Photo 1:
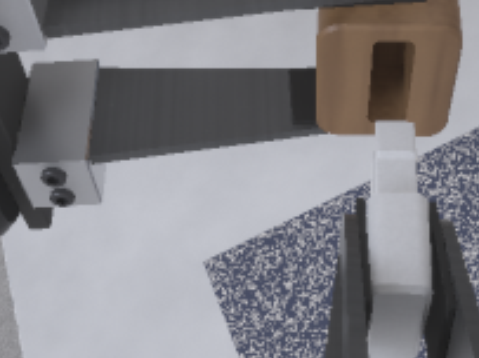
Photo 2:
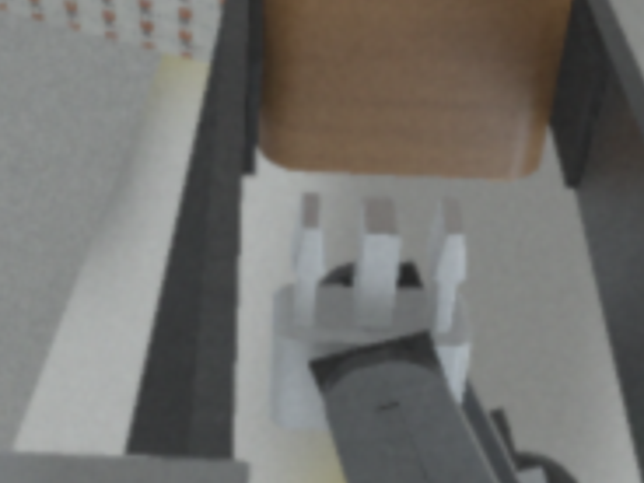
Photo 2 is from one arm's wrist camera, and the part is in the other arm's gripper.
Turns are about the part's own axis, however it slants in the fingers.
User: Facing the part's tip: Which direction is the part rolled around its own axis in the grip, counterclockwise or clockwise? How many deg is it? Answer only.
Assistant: Clockwise, 3 degrees
